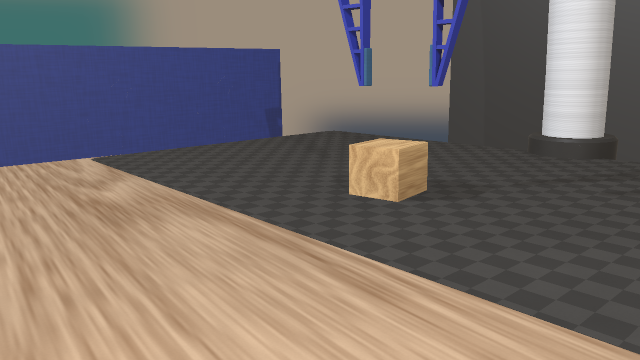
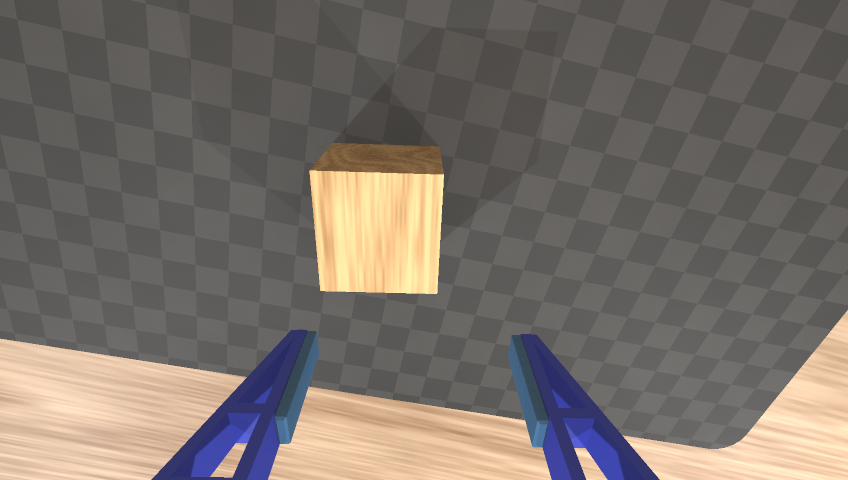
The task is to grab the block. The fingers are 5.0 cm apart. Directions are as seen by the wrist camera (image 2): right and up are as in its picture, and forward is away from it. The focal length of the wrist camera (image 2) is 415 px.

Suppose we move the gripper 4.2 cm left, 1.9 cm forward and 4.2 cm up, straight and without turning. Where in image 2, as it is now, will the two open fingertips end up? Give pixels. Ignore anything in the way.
(196, 188) and (360, 192)

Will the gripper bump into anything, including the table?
No.
